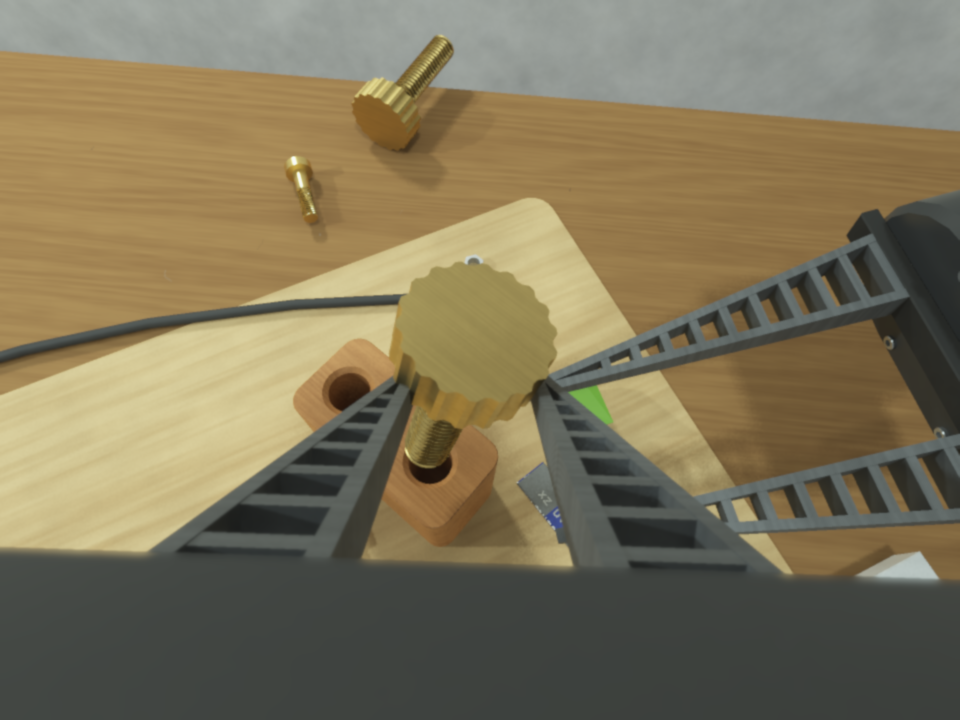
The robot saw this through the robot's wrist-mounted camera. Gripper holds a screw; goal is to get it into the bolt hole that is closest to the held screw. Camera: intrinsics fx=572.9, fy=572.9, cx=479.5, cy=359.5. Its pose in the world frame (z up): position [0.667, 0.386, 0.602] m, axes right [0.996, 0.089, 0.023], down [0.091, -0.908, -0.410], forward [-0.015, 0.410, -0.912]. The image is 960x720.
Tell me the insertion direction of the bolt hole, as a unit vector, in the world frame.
[0.00, 0.00, -1.00]

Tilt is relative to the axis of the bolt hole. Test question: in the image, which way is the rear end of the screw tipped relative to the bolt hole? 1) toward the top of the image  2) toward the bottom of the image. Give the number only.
1

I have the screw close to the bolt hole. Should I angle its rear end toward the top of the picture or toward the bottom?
Bottom

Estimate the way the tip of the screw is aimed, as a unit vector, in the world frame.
[-0.20, -0.12, -0.97]

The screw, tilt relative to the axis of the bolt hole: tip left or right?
Left

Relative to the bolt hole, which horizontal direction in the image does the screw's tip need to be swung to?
Right

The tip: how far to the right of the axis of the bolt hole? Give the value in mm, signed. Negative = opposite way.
0
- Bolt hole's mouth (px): (430,460)
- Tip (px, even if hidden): (427,446)
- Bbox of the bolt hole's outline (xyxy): [408, 439, 452, 483]
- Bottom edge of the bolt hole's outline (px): (429,483)
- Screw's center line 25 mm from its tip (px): (440,416)
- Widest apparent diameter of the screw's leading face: 43 px
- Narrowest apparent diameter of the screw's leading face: 39 px
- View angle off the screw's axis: 23 degrees
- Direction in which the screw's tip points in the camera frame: [-0.24, 0.49, 0.84]

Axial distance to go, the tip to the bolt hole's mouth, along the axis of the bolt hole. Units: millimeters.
Can't tell exactly from nearly end-on: probably 14 to 36 mm. A look from the side would help.
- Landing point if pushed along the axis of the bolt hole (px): (430,460)
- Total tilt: 14 degrees
